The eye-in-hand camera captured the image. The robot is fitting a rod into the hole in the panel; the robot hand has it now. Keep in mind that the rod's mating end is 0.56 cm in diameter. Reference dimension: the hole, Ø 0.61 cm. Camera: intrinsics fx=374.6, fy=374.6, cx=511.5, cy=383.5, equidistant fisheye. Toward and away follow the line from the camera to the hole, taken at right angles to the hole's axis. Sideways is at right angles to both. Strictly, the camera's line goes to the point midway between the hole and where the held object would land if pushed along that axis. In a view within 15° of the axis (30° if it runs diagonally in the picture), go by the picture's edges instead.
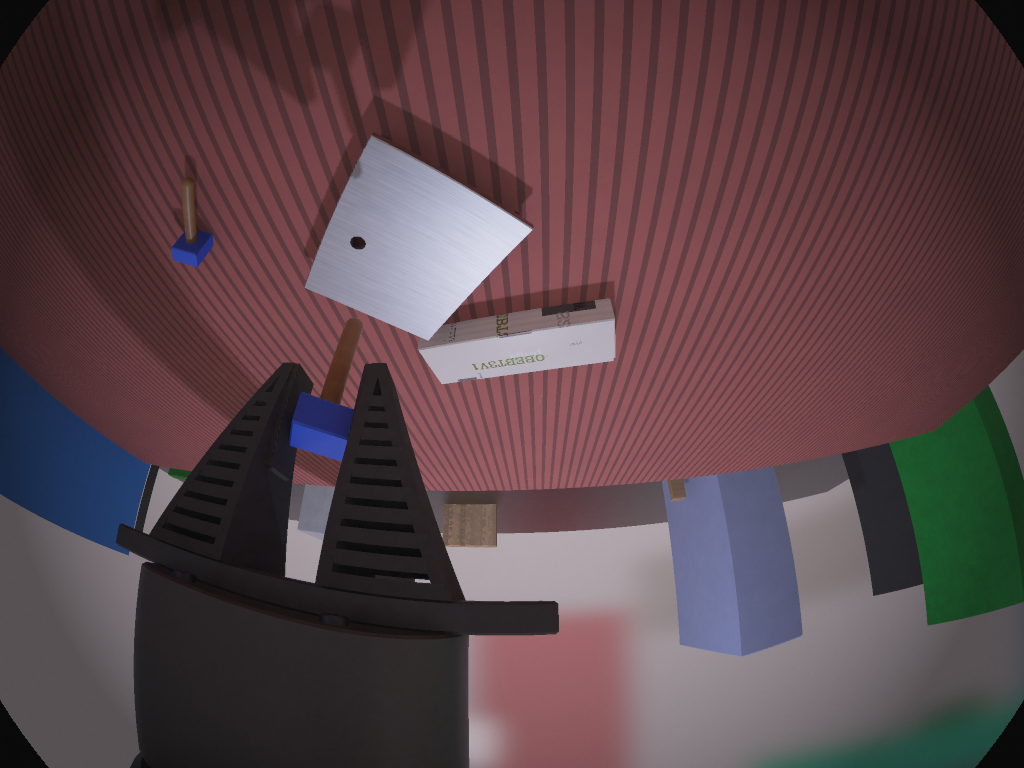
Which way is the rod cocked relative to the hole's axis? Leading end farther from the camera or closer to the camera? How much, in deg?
farther, 2°
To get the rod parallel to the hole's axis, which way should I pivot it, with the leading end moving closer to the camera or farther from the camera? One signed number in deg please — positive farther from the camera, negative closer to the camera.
-2
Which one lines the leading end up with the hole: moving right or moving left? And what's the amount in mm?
left, 9 mm
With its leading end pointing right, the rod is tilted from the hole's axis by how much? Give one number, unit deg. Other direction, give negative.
1
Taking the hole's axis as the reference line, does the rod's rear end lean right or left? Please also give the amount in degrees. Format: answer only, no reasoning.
left, 1°
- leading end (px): [356, 320]
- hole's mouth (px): [357, 243]
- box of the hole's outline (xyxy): [350, 236, 365, 249]
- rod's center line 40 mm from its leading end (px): [319, 440]
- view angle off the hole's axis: 40°
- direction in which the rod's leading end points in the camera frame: [-0.01, -0.81, 0.58]
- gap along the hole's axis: 36 mm
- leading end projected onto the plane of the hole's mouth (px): [383, 247]
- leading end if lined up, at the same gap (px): [326, 314]
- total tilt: 2°
